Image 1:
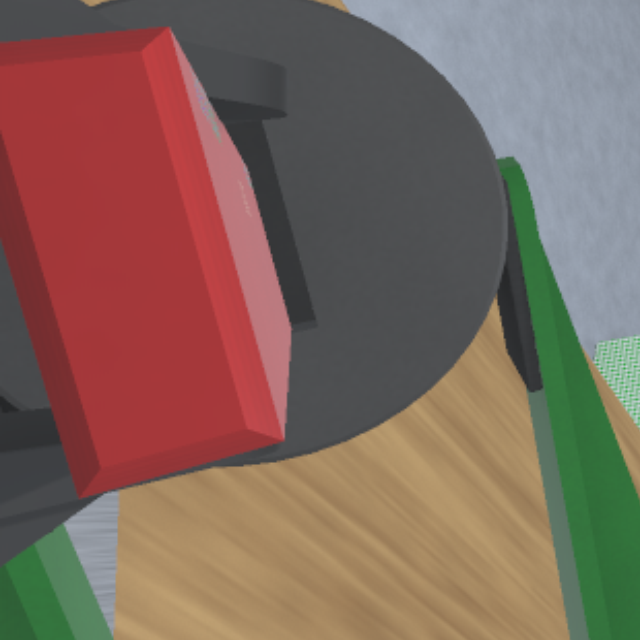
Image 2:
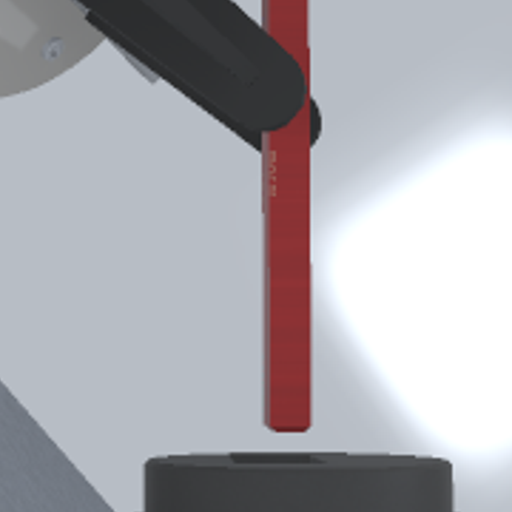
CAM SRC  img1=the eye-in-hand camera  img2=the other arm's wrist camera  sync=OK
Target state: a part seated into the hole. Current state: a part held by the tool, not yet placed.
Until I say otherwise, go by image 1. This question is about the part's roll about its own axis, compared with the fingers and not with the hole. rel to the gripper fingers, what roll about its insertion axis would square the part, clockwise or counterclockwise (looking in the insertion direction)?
clockwise

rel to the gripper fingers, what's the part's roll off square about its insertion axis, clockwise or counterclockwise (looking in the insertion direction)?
counterclockwise

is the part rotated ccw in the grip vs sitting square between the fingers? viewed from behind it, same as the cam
yes

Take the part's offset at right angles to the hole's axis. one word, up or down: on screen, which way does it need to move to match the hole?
up

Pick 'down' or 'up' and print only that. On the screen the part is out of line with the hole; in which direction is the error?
down

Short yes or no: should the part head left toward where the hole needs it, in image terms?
Yes
